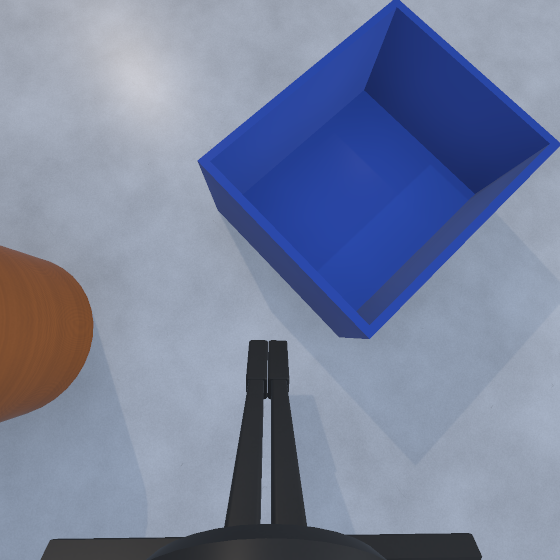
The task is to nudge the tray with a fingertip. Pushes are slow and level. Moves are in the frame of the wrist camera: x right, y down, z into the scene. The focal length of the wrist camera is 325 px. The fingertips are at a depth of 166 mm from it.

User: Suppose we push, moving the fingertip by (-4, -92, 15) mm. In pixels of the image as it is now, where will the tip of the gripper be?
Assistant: (261, 178)

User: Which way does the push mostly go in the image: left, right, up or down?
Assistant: up

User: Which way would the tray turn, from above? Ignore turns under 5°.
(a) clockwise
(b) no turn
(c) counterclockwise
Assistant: a
